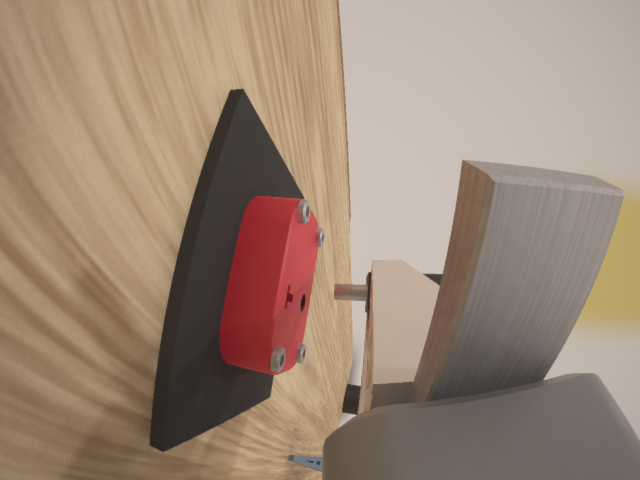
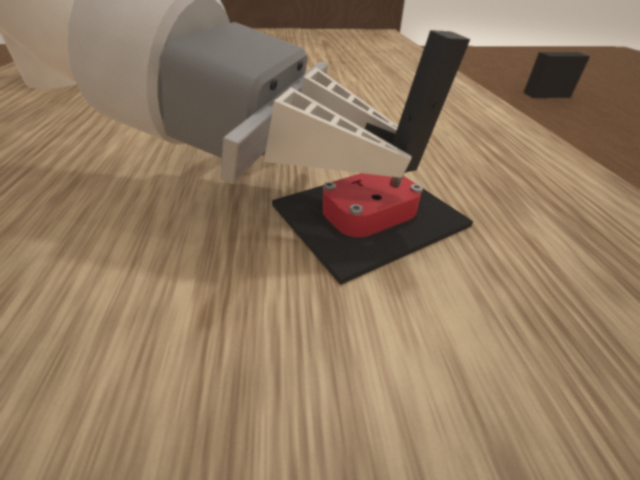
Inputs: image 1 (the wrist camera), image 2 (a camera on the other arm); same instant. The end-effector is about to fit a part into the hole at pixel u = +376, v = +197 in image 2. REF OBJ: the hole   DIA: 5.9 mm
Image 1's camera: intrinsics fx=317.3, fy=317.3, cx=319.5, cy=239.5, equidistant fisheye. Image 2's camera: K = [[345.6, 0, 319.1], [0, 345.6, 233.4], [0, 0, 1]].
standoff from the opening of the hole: 9.0 mm
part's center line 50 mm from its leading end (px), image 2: (430,88)
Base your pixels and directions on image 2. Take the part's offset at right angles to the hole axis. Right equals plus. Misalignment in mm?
8.0 mm
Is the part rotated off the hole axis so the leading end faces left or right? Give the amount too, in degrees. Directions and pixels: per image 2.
left, 8.6°
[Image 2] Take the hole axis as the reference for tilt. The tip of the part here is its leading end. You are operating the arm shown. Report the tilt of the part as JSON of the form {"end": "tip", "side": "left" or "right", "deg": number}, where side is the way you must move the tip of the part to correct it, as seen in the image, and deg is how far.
{"end": "tip", "side": "right", "deg": 8.6}
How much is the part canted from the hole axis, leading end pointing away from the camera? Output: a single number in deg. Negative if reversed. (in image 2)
0.5
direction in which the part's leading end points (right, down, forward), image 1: [-1.00, -0.04, 0.08]
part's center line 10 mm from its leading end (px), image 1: (363,292)
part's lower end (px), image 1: (334,291)
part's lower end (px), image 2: (394,185)
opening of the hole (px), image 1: (302,302)
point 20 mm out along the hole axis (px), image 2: (381,163)
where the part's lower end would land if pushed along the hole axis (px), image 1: (309,288)
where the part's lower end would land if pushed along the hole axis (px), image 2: (391,199)
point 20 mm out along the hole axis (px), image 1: (363,311)
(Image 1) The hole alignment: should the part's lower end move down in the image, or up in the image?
down
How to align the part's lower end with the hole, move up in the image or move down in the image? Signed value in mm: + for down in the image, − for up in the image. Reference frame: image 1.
5.2
